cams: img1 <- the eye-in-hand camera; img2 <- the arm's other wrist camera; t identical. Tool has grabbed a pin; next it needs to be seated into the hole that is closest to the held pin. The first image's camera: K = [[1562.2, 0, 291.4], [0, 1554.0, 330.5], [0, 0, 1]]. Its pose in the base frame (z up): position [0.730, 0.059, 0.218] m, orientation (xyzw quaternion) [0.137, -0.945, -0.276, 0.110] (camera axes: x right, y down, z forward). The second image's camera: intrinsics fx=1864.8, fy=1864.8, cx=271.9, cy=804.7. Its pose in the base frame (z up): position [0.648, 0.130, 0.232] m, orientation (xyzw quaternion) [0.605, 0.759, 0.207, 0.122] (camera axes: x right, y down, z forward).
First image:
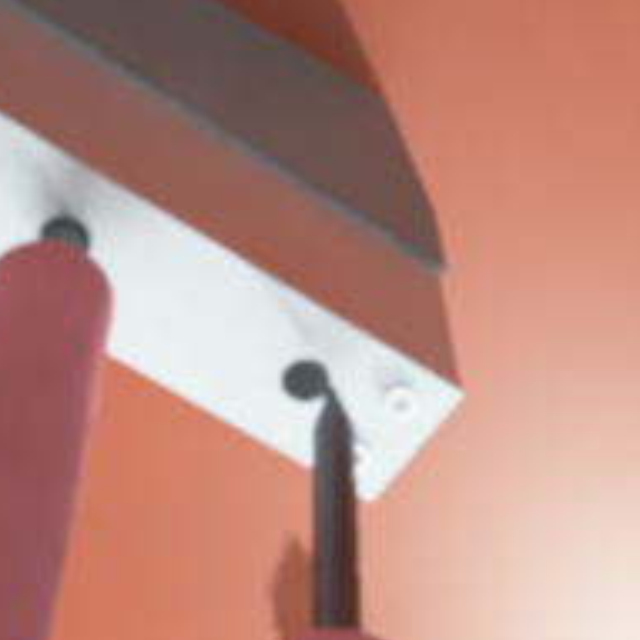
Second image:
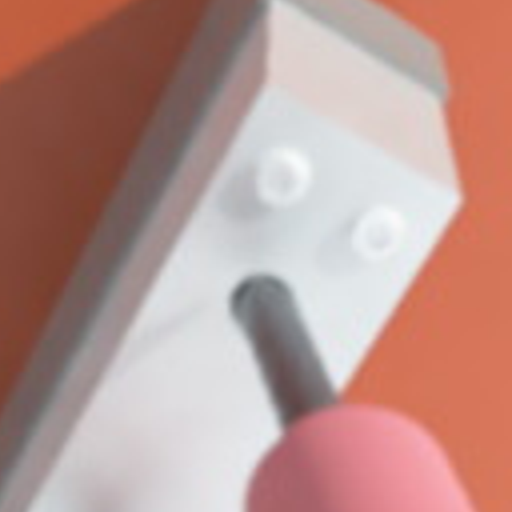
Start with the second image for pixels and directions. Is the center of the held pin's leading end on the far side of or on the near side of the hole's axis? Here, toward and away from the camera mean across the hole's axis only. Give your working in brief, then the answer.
The second image: leading end at [255, 280], hole at [262, 308]
The first image: leading end at [332, 387], hole at [305, 381]
Let g be the gap along the axis, d the offset away from the second image's camera, and s the offset to the right in the second image
s ≈ -0.7 mm
In the second image it looks -2.1 mm out along the axis: 0.35 g + 0.94 d + 0.01 s = -2.1
In the first image it looks 0.7 mm out along the axis: 0.51 g - 0.13 d + 0.85 s = 0.7
Solving: g = 1.8 mm, d = -2.9 mm
Answer: Near side
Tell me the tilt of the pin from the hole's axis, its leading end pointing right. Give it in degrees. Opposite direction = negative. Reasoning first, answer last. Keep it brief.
Leading end at [255, 280]
30 mm back along its center line: [319, 437]
If it were straight, that would be at [246, 438]
The difference has a component of 72.4 px right
At about 15.14 px/mm, that's 72.4 / 15.14 = 4.8 mm
Its tail end leans asin(4.8 / 30) = 9° that way, so its leading end points left
Answer: -9
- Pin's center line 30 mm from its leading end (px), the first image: [336, 592]
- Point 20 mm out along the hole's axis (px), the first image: [308, 483]
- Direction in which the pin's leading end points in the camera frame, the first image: [0.01, -0.61, 0.79]
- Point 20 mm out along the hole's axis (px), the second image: [257, 408]
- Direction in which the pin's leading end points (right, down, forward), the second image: [-0.15, -0.57, 0.81]
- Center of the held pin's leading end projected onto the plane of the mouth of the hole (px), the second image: [255, 272]
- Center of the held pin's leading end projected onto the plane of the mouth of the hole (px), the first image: [332, 378]
